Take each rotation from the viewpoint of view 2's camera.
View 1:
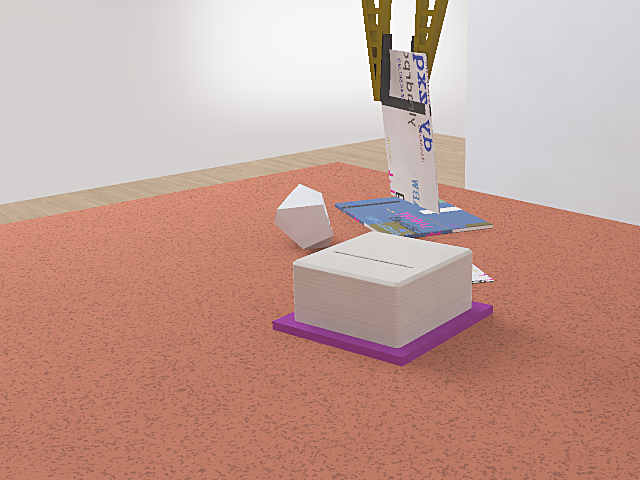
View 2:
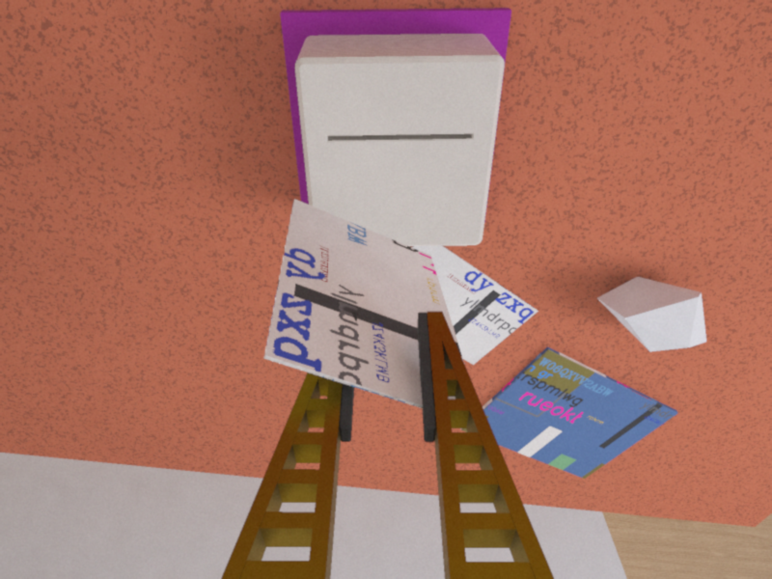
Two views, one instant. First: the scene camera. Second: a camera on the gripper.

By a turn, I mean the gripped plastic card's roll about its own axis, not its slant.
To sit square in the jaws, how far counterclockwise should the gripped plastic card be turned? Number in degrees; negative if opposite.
+26

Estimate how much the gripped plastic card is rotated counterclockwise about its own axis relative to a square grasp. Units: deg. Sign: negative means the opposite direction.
-26
